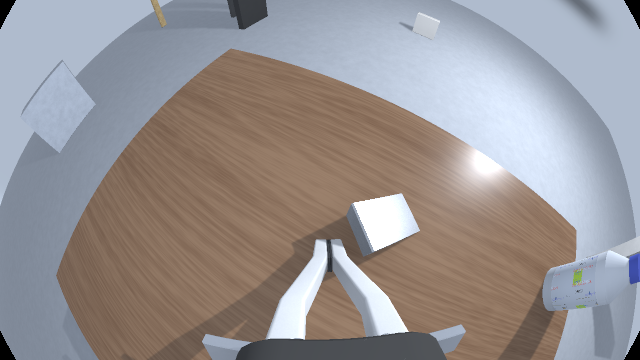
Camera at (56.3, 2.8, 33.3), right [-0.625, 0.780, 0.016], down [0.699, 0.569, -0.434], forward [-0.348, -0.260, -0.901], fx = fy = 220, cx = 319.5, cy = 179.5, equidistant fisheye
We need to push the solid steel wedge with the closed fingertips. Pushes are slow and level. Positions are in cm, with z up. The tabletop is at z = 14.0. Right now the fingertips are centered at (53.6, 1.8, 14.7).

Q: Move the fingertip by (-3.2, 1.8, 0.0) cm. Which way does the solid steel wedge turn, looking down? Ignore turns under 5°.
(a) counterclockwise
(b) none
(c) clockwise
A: b
